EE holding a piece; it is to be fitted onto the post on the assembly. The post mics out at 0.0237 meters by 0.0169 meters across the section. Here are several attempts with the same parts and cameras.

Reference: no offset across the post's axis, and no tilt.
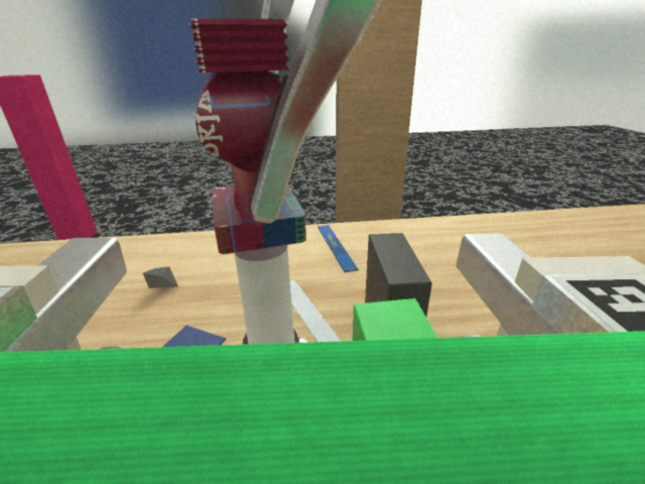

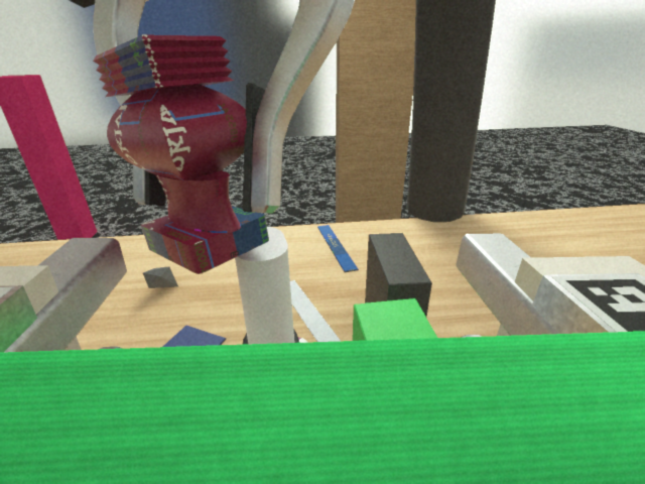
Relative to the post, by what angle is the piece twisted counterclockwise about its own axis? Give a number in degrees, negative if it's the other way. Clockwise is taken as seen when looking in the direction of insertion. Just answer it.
32

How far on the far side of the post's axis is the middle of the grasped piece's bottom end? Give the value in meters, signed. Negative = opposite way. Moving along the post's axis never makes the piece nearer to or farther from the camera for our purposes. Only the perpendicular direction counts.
-0.0008
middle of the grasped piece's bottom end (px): [208, 245]
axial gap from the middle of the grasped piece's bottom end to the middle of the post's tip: 0.0021 m

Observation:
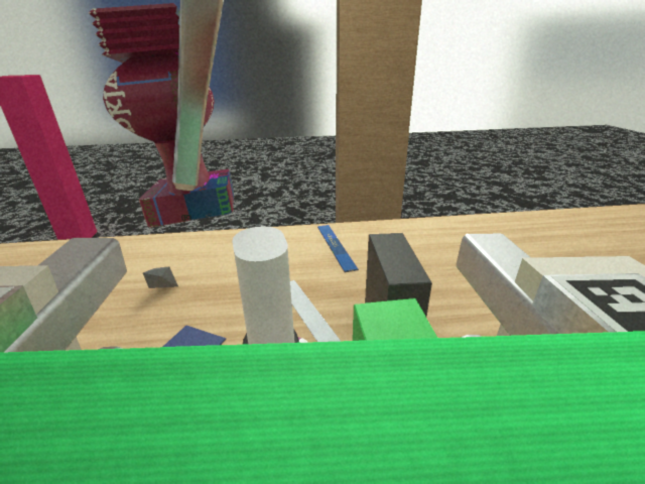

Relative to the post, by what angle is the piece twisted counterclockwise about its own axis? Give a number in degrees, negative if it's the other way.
-3

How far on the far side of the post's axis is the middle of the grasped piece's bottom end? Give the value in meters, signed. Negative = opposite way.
0.0151
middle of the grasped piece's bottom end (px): [196, 206]
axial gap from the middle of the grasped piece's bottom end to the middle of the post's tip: 0.0089 m

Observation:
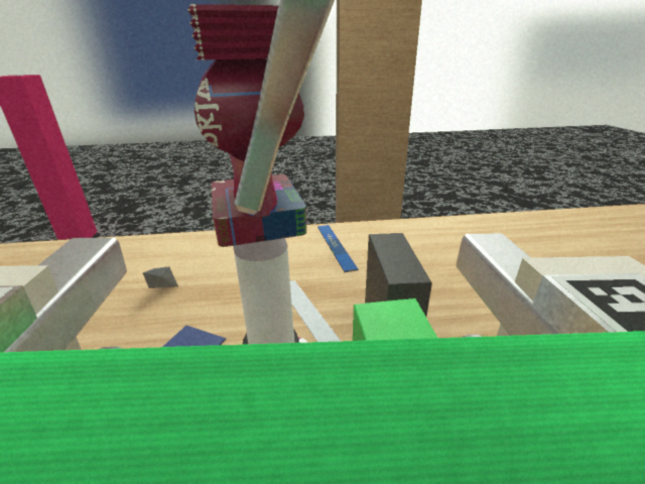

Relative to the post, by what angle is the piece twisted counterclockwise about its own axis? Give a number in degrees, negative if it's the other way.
0

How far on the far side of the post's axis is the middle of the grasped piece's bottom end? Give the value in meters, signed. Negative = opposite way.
-0.0002
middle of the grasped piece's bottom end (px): [257, 218]
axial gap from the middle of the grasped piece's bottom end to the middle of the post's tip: 0.0084 m

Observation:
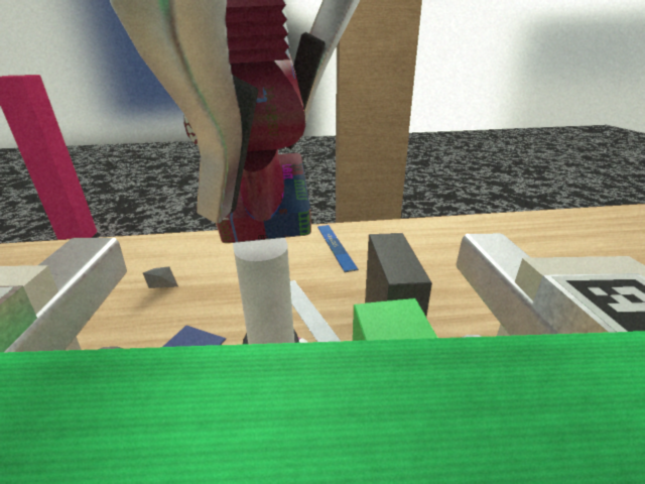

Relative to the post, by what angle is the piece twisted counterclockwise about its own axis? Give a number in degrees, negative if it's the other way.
-9

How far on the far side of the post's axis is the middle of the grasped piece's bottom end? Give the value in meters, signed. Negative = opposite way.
-0.0014
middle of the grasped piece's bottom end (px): [266, 205]
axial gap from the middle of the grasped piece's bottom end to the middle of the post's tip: 0.0130 m
